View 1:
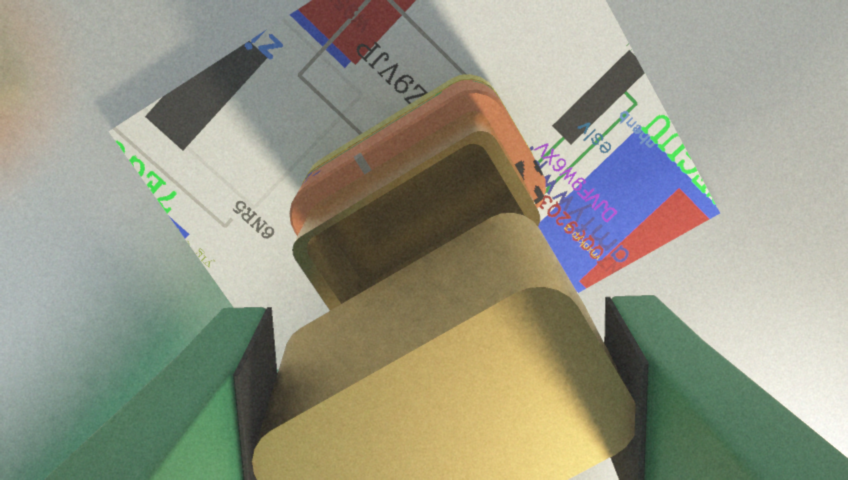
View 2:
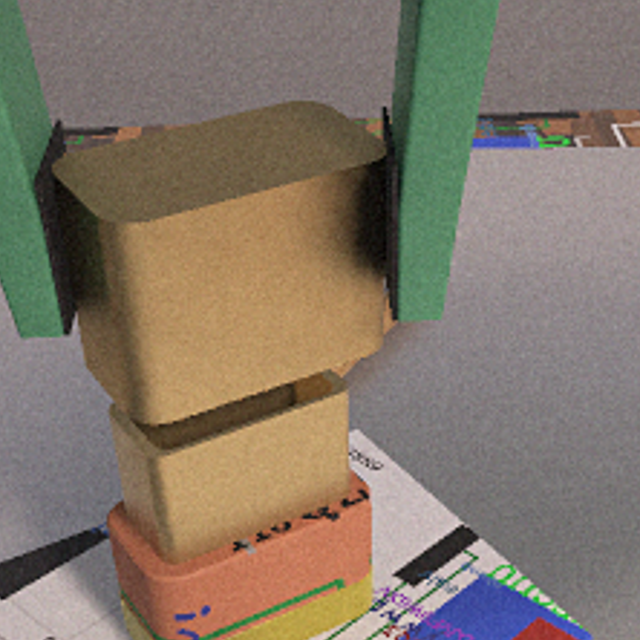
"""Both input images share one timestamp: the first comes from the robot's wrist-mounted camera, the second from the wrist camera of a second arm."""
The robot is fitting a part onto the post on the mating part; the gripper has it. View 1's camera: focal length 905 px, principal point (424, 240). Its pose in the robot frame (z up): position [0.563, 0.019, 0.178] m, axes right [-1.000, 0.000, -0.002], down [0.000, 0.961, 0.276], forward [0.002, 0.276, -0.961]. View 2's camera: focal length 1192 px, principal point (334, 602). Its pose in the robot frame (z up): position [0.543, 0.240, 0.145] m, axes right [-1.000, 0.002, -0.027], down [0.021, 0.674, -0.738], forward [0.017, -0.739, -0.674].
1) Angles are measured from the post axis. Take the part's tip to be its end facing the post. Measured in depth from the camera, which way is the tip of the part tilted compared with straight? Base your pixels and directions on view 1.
Toward the camera

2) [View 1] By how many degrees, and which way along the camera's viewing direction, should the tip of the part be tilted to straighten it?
2° away from the camera

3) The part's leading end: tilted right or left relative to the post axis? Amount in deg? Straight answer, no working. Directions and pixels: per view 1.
left, 1°

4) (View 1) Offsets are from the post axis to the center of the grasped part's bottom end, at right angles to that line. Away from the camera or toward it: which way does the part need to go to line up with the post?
toward

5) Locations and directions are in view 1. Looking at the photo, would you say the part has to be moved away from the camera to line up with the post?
No

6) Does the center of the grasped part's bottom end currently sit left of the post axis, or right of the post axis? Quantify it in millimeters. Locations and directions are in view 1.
right, 3.3 mm

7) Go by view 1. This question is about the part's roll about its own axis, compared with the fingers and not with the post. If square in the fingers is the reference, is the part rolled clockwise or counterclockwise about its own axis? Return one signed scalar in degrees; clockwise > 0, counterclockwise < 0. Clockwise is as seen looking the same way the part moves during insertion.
-29
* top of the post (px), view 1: (415, 235)
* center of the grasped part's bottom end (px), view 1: (435, 337)
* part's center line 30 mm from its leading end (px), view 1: (444, 435)
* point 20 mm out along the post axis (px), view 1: (414, 271)
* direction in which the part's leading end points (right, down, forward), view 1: [-0.02, -0.30, 0.95]
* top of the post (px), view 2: (228, 397)
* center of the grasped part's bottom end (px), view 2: (235, 351)
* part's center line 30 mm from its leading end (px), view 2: (223, 168)
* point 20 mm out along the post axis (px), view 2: (218, 293)
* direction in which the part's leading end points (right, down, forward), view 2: [0.00, 0.72, 0.69]
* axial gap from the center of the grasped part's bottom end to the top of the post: 16.2 mm
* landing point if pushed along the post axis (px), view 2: (243, 435)
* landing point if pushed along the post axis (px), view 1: (434, 302)
